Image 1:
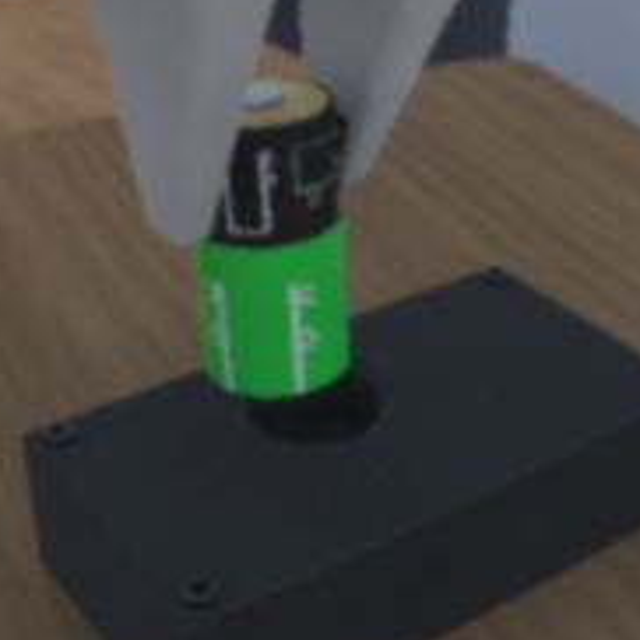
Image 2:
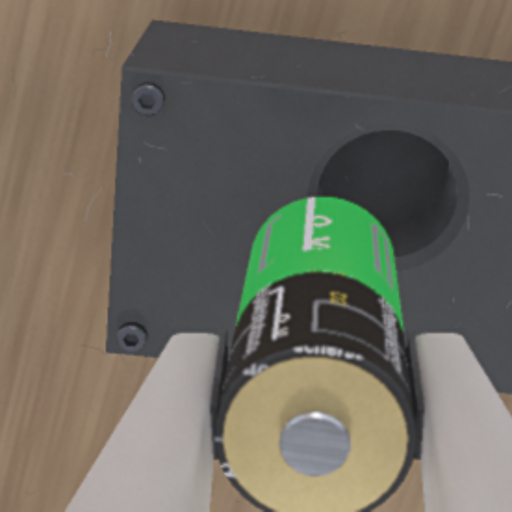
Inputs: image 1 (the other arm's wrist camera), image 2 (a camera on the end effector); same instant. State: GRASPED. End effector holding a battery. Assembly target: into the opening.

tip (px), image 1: [277, 360]

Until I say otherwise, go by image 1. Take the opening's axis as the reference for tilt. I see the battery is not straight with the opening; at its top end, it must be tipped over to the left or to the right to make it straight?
It must be tipped to the right.

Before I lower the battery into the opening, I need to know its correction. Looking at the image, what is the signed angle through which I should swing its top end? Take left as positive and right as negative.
-4°
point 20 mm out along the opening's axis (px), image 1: [314, 309]

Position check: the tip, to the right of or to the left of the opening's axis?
left

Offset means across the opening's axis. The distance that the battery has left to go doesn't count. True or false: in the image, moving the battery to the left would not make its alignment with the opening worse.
False
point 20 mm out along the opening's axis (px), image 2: [396, 251]
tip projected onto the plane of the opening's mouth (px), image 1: [277, 431]
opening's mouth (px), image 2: [388, 200]

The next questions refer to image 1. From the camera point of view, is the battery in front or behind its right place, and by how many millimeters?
In front, 12.0 mm
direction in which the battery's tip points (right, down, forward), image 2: [0.02, -0.24, 0.97]
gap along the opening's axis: 16.3 mm
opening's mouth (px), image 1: [312, 396]
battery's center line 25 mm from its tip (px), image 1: [268, 237]

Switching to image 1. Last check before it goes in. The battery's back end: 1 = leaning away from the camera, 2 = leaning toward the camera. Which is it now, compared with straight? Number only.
1
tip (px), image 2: [322, 263]
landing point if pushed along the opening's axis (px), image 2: [321, 221]

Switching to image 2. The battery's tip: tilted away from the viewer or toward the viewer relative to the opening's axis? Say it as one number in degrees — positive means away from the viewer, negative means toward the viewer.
+4

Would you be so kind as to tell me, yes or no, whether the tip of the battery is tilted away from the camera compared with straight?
Yes
